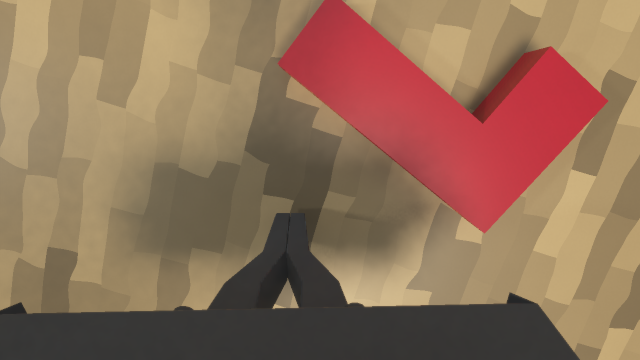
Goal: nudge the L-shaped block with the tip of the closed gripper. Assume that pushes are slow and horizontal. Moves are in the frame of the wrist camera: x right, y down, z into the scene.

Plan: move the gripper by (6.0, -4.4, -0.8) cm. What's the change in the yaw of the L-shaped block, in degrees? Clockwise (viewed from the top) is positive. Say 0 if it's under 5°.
0
